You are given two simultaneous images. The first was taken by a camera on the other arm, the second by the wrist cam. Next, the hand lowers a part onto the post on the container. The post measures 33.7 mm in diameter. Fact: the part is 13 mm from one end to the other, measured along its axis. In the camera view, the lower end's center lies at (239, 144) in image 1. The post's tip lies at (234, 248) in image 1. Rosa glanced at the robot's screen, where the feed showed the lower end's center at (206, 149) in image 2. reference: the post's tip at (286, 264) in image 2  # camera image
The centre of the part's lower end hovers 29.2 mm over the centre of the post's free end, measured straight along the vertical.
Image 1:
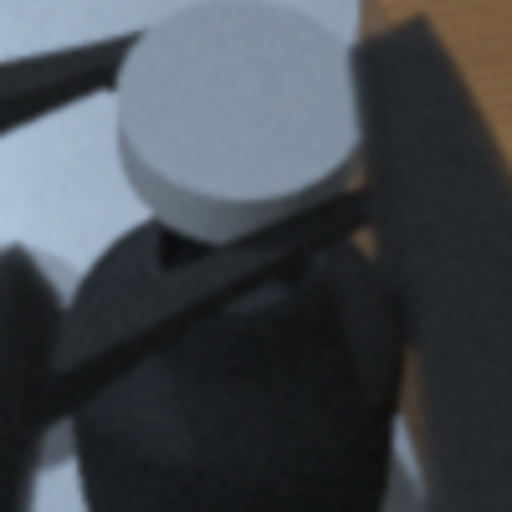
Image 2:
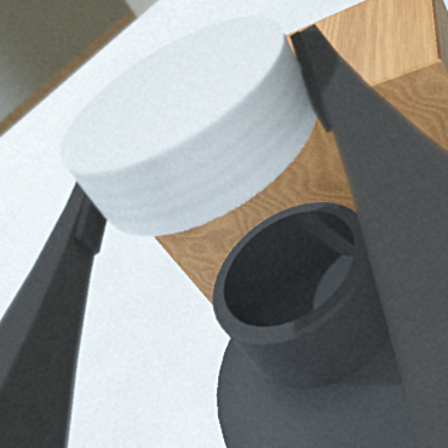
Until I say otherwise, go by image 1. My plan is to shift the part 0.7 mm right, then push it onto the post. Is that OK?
No. That move goes the wrong way. Tilt the part's tail end 3 deg away from the camera, pivoting on its lower end. Shift the part 0.7 mm left. Then push it straight on.
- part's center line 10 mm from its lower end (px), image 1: (241, 107)
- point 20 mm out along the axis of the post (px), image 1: (234, 178)
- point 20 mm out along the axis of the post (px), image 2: (232, 191)
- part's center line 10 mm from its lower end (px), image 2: (177, 102)
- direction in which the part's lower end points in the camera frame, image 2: [0.46, 0.75, 0.48]
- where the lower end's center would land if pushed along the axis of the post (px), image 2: (287, 261)
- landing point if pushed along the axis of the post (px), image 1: (238, 248)
